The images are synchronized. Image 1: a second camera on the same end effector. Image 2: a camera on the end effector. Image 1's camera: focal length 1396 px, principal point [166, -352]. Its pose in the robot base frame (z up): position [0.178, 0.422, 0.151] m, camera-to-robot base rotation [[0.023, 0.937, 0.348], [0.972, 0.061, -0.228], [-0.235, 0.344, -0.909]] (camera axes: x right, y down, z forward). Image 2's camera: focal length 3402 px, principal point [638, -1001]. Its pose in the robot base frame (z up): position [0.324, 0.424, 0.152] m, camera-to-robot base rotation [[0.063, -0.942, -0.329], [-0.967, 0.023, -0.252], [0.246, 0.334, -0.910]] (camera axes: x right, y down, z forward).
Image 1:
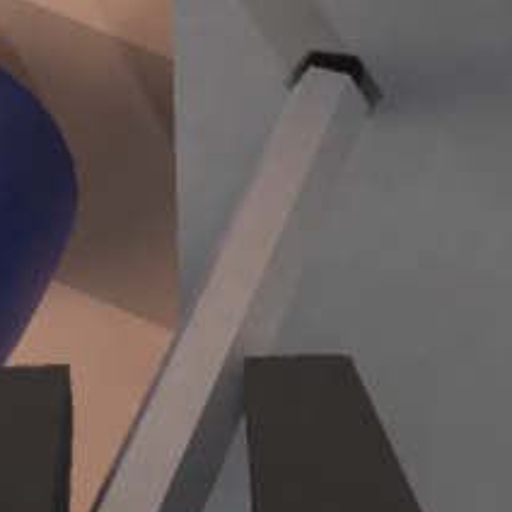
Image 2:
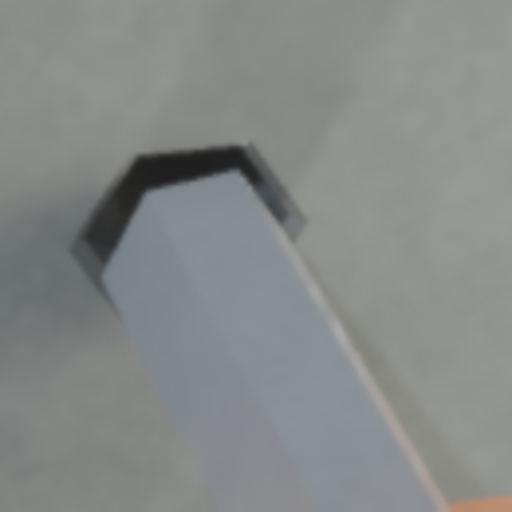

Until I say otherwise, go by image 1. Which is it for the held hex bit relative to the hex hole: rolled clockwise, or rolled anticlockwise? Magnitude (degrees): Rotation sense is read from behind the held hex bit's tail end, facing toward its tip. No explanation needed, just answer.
1° anticlockwise
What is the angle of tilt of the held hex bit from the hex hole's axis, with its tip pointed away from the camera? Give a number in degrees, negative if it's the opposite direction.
-7
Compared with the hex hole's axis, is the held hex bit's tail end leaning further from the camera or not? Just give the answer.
yes
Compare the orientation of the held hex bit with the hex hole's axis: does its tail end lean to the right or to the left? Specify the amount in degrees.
9° left
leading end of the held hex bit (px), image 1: [332, 94]
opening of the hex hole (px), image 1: [333, 88]
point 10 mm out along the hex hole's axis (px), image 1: [315, 177]
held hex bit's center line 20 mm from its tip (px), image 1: [240, 300]
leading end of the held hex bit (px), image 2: [190, 247]
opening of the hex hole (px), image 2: [188, 235]
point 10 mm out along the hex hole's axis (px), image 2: [230, 457]
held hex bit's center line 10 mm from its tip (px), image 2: [292, 432]
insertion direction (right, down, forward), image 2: [-0.25, -0.33, 0.91]
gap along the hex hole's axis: 0.6 mm
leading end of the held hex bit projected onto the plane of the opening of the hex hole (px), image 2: [187, 234]
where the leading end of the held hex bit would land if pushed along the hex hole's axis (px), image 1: [333, 89]
